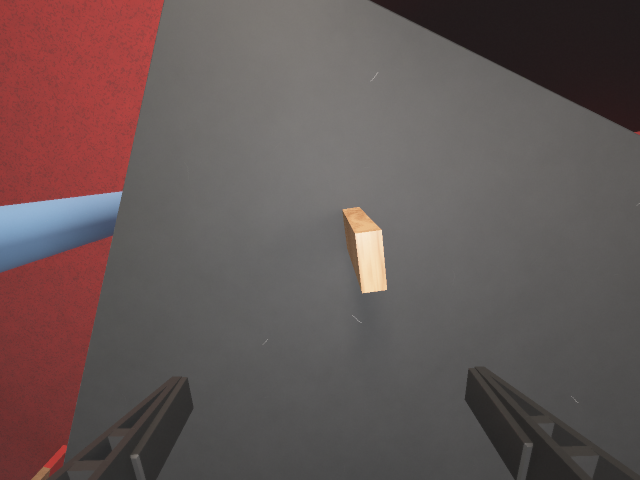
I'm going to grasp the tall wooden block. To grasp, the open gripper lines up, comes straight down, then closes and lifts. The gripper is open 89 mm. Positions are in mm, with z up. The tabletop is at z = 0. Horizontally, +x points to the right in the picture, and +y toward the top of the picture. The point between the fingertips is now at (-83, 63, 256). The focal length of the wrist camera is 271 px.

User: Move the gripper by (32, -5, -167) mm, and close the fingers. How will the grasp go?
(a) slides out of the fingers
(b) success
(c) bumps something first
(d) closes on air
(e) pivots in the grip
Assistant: b
